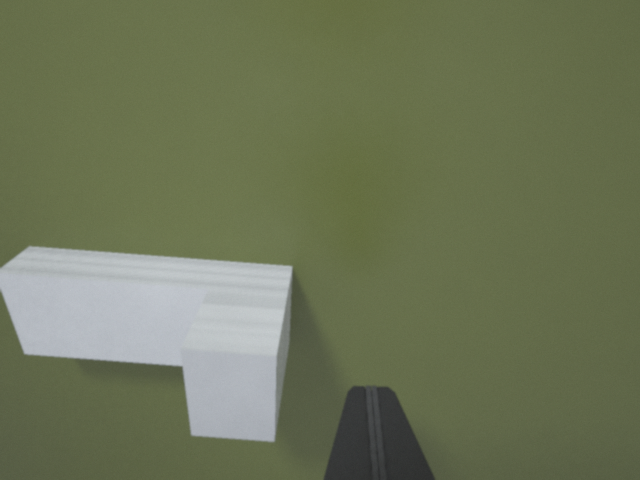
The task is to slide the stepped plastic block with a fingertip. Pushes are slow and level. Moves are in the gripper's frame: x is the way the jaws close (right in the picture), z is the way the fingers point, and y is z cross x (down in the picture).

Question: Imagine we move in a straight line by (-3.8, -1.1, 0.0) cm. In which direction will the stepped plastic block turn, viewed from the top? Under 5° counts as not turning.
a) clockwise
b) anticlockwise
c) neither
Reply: b
